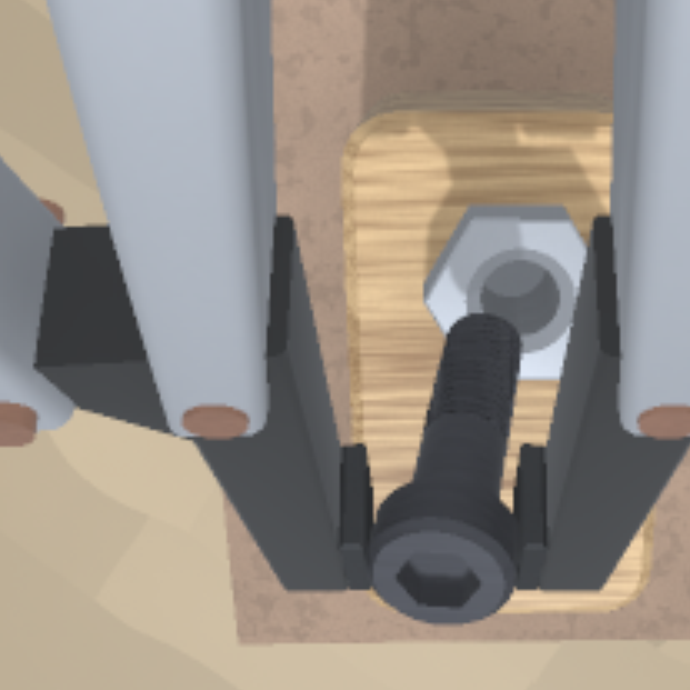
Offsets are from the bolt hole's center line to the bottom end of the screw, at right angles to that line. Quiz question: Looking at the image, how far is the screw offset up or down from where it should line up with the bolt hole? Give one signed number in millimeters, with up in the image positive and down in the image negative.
-2.8 mm
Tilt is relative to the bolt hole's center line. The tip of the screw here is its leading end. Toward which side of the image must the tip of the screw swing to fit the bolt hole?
Left
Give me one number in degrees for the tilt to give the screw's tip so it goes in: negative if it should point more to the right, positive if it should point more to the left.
+8°
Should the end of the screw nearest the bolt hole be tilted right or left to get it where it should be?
left
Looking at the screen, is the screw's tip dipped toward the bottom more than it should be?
No
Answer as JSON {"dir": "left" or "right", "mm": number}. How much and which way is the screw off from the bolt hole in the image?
{"dir": "left", "mm": 5.2}
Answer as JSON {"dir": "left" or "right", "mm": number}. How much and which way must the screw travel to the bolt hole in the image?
{"dir": "right", "mm": 5.2}
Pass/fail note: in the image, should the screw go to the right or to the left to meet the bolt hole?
To the right
